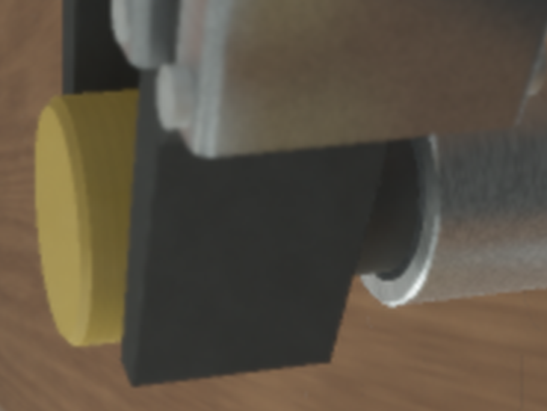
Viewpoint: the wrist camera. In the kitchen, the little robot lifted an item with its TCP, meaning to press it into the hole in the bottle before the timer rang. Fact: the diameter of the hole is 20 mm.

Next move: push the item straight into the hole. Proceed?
Yes. It's lined up and straight, so slide it straight in.

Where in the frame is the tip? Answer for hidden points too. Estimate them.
(384, 195)

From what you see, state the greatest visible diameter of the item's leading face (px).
156 px

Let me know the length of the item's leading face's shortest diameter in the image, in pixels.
66 px

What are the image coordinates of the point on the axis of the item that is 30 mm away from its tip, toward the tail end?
(140, 217)

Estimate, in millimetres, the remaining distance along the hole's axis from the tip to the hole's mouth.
0 mm

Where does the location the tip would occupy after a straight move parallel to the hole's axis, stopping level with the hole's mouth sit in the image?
(386, 194)

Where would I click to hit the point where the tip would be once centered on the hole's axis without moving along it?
(384, 195)
